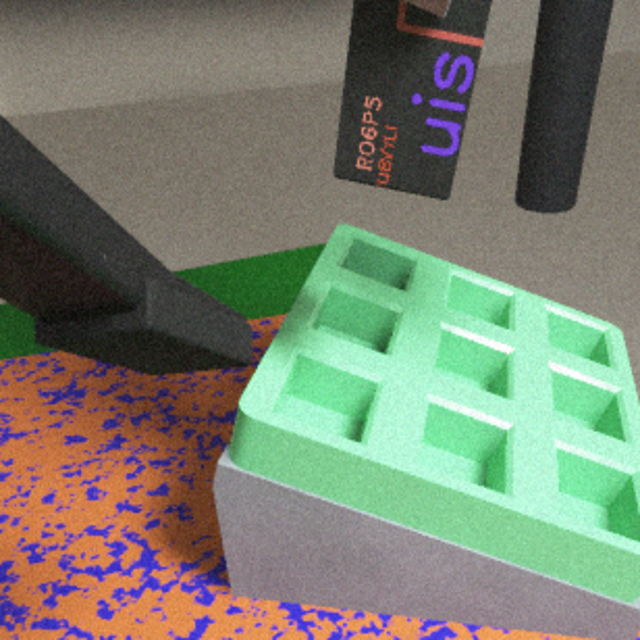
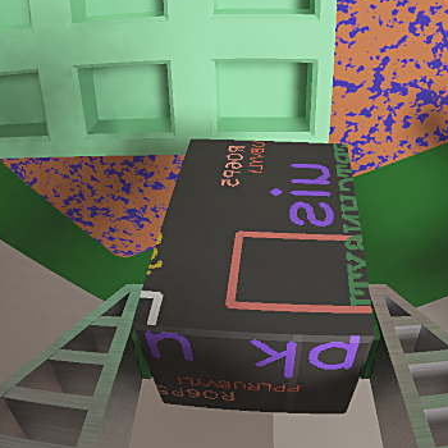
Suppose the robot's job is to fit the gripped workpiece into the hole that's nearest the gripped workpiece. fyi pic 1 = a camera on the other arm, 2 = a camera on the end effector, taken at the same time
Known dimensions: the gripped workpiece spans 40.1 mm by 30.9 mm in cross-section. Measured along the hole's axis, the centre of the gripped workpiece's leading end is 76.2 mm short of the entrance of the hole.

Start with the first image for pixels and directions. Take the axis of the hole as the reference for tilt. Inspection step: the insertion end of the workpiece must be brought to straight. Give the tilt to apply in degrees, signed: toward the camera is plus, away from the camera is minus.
-4°

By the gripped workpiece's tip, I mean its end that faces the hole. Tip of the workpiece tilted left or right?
Right

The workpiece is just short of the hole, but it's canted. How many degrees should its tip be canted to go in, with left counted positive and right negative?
+9°

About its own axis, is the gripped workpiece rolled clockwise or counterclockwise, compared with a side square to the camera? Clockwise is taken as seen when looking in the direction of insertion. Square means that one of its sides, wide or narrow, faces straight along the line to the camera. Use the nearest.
clockwise
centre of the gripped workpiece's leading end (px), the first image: [398, 173]
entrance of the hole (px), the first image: [329, 392]
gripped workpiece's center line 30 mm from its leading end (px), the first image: [420, 48]
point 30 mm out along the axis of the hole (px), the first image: [353, 317]
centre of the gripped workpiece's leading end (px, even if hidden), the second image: [267, 186]
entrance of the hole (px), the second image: [263, 99]
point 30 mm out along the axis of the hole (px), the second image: [265, 124]
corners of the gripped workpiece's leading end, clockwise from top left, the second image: [194, 139], [343, 144], [332, 228], [203, 222]
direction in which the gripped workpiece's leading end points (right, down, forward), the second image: [0.07, -0.63, 0.78]
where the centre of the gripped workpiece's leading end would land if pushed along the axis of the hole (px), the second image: [263, 99]
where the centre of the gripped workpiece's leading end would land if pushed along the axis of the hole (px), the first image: [328, 392]
